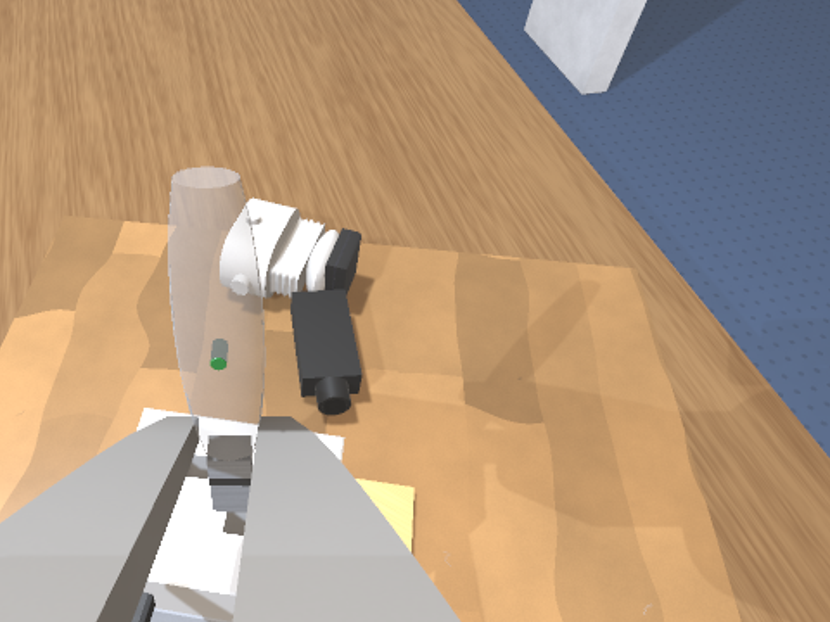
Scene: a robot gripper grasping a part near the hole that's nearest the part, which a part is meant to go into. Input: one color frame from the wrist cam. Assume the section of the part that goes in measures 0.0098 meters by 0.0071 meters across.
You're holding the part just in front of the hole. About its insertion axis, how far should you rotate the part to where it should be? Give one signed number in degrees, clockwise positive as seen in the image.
+9°

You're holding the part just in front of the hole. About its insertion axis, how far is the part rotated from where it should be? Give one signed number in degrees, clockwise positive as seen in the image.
-9°

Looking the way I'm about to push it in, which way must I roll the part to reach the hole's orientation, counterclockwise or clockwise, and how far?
Clockwise, 9°.

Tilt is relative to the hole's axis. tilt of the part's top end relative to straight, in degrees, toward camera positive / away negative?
-8°

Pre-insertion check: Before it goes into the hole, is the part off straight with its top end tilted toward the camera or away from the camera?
Its top end is tilted 8° away from the camera.

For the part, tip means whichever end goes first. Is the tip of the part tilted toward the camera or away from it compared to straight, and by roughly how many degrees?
Toward the camera, 8°

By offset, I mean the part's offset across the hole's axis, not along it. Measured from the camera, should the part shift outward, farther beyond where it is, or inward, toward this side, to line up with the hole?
Outward

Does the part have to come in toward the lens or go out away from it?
out

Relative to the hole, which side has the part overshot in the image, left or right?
Left

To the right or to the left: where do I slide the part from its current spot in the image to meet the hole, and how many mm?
To the right, 1.8 mm

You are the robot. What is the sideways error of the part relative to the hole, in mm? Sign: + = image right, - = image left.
-1.8 mm
